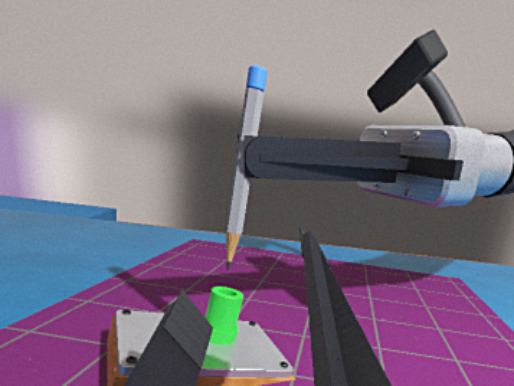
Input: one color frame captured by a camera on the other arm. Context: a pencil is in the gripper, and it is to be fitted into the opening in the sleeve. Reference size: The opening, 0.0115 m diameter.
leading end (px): (227, 270)
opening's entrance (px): (228, 292)
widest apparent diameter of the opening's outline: 19 px
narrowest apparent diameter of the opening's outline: 5 px
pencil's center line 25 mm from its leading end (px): (233, 231)
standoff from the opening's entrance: 11.7 mm
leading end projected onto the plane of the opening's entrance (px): (223, 287)
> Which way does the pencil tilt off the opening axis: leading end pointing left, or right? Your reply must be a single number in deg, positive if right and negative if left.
5
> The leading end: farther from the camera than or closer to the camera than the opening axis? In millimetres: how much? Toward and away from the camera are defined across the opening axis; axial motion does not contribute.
Can't tell exactly from this view: probably between 1.0 mm closer and 12.0 mm farther. A closer look or another angle would help.
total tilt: 5 degrees
